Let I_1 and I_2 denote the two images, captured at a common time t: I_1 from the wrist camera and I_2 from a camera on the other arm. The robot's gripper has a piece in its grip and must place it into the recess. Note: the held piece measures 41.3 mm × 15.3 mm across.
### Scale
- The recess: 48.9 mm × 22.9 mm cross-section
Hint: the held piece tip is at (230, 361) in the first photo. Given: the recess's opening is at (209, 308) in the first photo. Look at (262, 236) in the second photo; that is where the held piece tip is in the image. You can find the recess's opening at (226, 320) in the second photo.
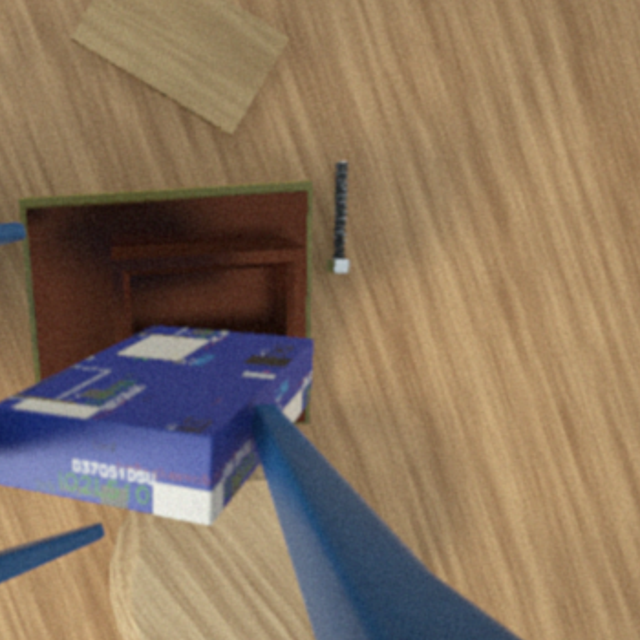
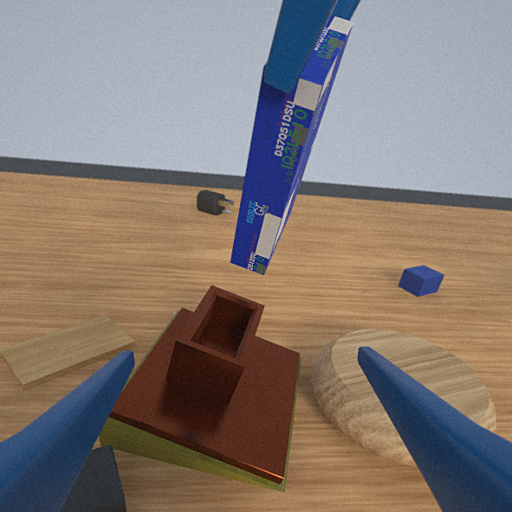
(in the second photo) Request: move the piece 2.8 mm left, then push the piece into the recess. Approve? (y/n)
No. Swing the piece's rear end 4 degrees right and 25 degrees away from the camera, pivoting on its tip. Turn it 2 degrees counterclockwise, as seen from its rear end. Then make that move, and push it straight in.

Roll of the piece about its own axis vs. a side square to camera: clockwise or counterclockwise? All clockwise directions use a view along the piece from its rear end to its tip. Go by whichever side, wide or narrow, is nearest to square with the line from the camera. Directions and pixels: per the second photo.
clockwise

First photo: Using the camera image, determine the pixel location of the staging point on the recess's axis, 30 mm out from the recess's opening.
(221, 332)

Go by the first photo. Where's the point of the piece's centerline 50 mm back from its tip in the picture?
(153, 419)

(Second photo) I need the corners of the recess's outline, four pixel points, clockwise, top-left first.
(217, 292), (254, 306), (236, 355), (190, 338)

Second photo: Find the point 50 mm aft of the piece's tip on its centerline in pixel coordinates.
(289, 130)

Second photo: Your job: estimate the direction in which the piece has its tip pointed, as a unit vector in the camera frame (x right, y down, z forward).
[-0.13, 0.49, 0.86]

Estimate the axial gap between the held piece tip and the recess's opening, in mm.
49.5 mm

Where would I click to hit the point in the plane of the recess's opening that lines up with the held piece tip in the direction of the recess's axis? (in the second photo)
(230, 322)

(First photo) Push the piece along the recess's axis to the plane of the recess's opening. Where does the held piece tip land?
(209, 317)

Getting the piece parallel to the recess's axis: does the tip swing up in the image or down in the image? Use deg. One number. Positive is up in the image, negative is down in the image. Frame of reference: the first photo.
1
